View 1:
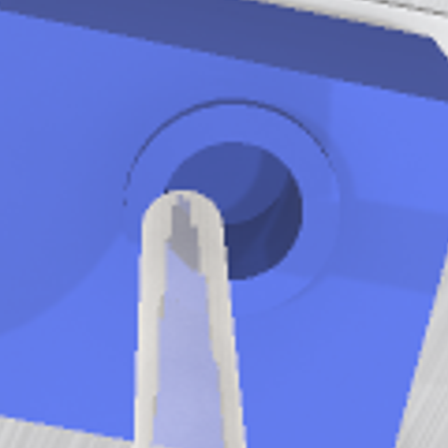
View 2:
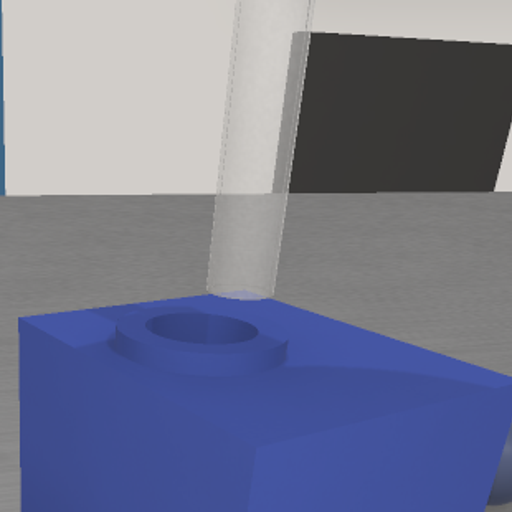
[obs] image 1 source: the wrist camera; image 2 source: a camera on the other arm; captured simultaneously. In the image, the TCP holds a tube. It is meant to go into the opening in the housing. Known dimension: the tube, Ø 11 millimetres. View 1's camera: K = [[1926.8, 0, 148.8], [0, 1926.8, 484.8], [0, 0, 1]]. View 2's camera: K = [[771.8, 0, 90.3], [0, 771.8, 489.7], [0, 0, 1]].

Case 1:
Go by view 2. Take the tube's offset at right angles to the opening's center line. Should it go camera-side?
No.
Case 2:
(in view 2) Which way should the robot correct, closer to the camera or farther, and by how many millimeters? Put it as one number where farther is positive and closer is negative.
+3.9 mm
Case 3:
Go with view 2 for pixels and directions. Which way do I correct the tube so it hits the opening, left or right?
left
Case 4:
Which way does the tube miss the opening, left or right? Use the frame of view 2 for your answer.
right
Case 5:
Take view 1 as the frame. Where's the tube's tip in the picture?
(182, 229)
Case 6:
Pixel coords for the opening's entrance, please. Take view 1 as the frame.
(232, 212)
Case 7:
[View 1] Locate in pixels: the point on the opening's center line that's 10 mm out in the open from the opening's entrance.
(234, 231)
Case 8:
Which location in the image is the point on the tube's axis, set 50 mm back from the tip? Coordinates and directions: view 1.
(186, 350)
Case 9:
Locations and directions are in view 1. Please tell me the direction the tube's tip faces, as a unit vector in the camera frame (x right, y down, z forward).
[0.01, -0.39, 0.92]
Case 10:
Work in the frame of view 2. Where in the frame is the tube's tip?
(239, 291)
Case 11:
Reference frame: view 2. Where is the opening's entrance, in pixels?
(201, 327)
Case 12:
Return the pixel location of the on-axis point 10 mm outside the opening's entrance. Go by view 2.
(207, 269)
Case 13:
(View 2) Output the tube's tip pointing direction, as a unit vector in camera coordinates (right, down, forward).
[-0.03, 0.89, 0.46]
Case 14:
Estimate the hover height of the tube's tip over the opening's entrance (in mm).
7.6 mm
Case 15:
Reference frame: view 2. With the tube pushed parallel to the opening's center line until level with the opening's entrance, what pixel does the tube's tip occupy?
(234, 336)
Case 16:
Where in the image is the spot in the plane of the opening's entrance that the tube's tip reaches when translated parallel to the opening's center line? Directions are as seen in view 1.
(181, 215)
